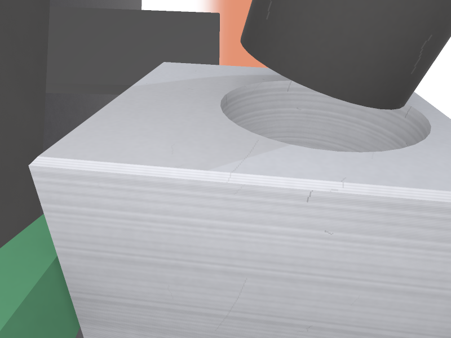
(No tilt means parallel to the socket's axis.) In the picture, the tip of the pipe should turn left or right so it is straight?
right
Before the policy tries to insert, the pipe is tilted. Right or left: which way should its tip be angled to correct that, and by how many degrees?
Right, 16 degrees
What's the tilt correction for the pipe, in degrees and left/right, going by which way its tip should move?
16° right
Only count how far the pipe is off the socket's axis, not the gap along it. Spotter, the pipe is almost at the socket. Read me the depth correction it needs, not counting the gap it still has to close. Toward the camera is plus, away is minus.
+10.8 mm
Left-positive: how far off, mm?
0.8 mm
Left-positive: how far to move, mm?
-0.8 mm
